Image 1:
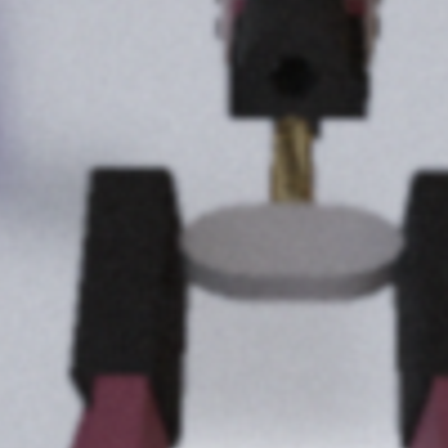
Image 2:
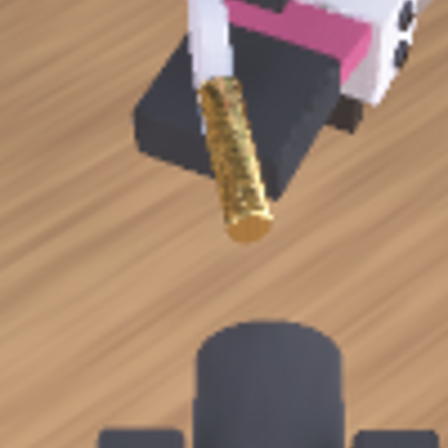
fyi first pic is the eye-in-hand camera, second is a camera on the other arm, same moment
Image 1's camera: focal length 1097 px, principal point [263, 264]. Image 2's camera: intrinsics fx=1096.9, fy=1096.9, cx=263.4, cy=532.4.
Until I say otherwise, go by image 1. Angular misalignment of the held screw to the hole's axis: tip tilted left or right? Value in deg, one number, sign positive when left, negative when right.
0
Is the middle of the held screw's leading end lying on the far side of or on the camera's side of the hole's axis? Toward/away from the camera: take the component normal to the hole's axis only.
camera's side
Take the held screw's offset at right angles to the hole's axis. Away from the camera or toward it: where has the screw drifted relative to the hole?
Toward it
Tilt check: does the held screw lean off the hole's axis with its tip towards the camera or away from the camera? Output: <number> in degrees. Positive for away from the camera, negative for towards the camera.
11
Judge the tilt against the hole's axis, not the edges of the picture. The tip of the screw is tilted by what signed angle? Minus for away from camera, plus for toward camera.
-11°
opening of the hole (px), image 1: [293, 78]
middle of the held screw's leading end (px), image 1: [292, 137]
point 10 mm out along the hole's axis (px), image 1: [293, 112]
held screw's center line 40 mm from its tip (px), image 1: [291, 279]
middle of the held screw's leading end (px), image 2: [249, 229]
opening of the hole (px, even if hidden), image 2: [269, 364]
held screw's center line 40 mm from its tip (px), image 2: [202, 15]
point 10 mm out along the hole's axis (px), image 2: [269, 297]
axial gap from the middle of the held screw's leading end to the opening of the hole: 20.7 mm
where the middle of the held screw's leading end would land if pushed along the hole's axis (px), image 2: [247, 363]
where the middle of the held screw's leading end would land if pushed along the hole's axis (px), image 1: [293, 63]
